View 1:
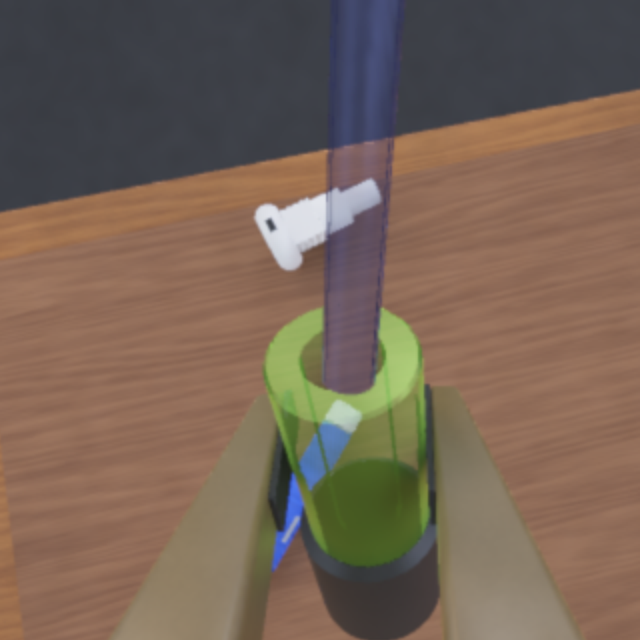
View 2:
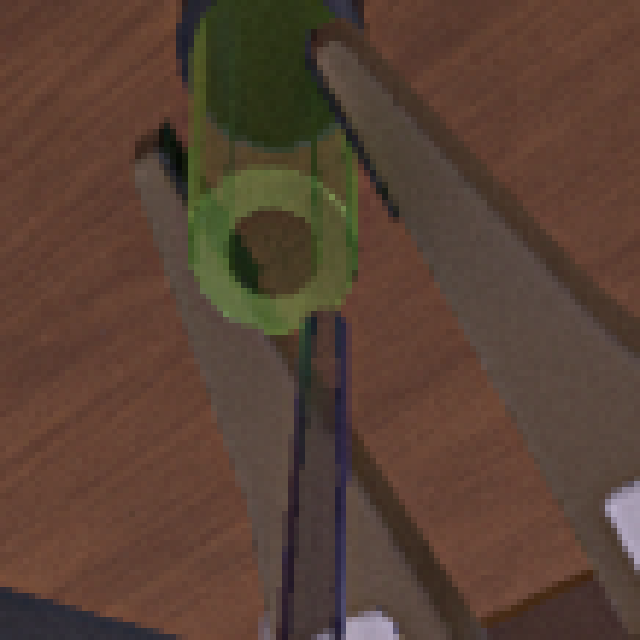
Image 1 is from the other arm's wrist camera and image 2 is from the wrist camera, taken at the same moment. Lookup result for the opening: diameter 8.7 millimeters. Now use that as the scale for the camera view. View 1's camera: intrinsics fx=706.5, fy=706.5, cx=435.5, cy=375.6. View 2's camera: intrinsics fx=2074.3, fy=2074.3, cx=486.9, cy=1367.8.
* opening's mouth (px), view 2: [273, 254]
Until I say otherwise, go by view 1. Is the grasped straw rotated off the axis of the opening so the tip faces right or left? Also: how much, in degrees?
10 degrees left
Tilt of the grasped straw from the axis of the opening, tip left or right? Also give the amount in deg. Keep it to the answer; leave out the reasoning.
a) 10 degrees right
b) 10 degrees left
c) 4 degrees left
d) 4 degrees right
b
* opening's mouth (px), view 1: [342, 357]
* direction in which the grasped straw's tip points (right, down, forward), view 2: [-0.04, -0.68, 0.73]
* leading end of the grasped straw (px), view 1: [348, 379]
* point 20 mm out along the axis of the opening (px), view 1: [312, 187]
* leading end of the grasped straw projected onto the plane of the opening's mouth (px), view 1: [354, 410]
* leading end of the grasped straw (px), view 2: [325, 335]
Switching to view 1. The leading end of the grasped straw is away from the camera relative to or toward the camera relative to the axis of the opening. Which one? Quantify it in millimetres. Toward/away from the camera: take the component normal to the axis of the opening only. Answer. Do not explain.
6.8 mm toward
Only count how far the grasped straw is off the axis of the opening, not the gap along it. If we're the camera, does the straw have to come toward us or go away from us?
away from us
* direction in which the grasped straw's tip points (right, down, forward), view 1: [-0.11, 0.82, 0.56]
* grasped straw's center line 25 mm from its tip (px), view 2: [320, 428]
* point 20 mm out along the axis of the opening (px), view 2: [274, 392]
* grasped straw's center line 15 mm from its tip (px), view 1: [357, 219]
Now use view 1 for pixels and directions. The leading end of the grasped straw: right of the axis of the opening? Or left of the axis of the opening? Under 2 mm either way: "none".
none
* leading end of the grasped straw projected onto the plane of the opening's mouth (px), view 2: [324, 305]
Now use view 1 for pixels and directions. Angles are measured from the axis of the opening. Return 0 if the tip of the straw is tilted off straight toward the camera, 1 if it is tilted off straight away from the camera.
0
